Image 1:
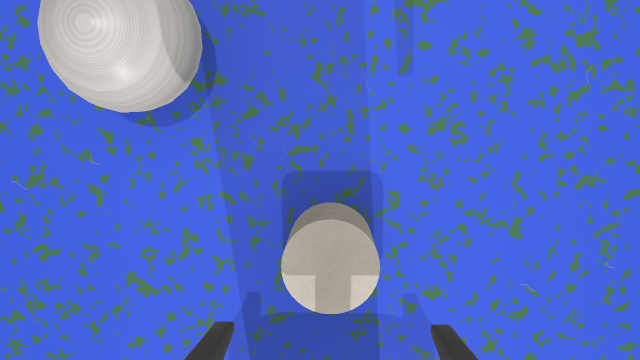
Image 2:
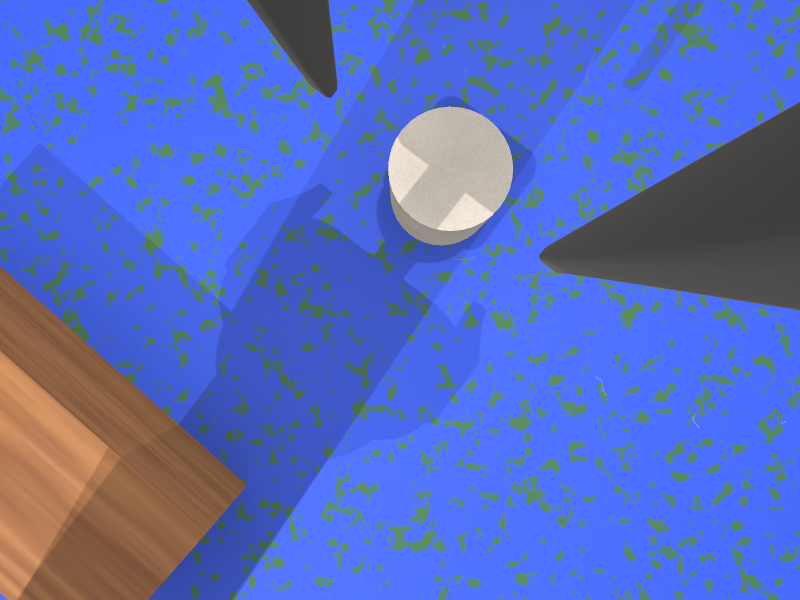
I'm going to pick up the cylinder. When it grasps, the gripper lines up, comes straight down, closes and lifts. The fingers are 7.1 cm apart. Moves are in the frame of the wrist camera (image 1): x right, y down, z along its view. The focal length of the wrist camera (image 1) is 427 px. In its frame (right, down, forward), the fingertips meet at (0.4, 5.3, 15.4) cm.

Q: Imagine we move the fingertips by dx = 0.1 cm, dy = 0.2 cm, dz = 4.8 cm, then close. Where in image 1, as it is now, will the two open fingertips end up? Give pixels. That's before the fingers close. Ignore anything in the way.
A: (257, 296) and (407, 298)

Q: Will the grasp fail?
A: Yes.

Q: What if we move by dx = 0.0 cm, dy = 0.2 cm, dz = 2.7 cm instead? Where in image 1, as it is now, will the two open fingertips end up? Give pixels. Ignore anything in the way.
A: (246, 309) and (414, 311)
